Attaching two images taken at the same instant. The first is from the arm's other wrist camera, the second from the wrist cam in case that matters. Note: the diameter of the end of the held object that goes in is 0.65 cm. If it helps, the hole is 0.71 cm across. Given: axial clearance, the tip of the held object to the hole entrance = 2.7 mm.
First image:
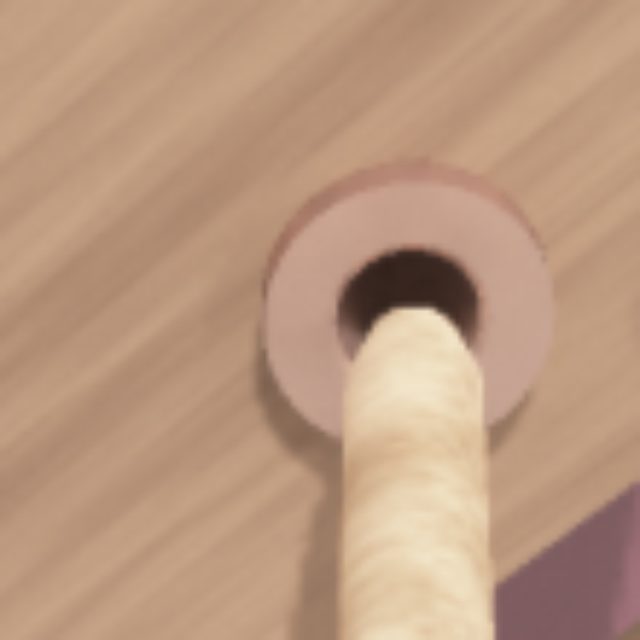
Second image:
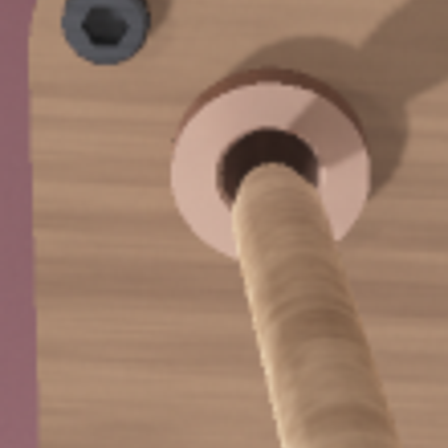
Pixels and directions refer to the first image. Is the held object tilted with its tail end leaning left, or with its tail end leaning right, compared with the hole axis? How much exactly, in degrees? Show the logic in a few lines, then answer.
Tip at x=412, y=348
20 mm back along its center line: x=415, y=596
If it were straight, that would be at x=446, y=551
The difference has a component of 38.5 px left
At about 23.77 px/mm, that's 38.5 / 23.77 = 1.6 mm
Its tail end leans asin(1.6 / 20) = 5° that way, so its tip points right
Final answer: Left, 5°

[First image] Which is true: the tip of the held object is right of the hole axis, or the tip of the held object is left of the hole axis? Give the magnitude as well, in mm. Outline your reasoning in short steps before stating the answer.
Tip at x=412, y=348, hole at x=408, y=321
Gap along the axis ≈ 2.7 mm
Pushed straight in, it lands at x=408, y=324
Its miss has a component of 0.4 px left
Scale that way ≈ 20.62 px/mm
Offset = 0.4 / 20.62 = 0.0 mm
Final answer: 0.0 mm

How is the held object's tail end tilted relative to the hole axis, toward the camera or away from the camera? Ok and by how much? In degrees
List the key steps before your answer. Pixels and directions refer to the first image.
If it were straight, the held object would be seen about 25° from end-on
It's seen about 31° from end-on
Its tail end leans 31 - 25 = 6° away from the camera, so its tip points toward the camera
Final answer: Away, 6°

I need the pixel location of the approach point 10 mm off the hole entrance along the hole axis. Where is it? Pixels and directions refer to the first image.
x=424, y=413

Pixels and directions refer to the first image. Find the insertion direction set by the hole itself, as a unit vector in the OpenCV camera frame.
[0.00, -0.58, 0.81]

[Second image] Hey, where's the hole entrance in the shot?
x=270, y=176

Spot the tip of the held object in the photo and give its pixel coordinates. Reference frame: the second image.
x=271, y=193

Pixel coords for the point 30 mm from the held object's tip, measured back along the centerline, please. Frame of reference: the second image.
x=332, y=413

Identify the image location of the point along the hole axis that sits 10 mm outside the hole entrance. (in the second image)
x=269, y=243

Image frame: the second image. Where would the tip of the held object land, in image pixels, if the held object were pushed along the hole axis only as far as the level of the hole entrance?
x=271, y=175

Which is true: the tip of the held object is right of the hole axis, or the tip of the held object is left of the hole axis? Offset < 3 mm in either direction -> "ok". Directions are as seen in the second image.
ok

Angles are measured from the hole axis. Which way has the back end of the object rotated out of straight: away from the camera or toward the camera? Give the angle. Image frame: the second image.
Toward the camera, 2°

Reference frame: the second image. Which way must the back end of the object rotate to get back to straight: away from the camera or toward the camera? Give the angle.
Away from the camera, 2°
